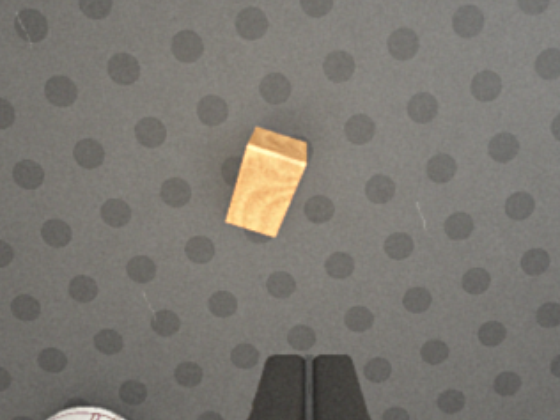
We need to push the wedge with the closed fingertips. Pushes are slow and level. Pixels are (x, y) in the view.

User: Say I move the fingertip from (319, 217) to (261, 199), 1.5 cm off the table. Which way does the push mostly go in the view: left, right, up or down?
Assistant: left

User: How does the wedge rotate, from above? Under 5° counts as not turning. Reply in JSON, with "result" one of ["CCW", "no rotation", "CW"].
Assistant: {"result": "CW"}
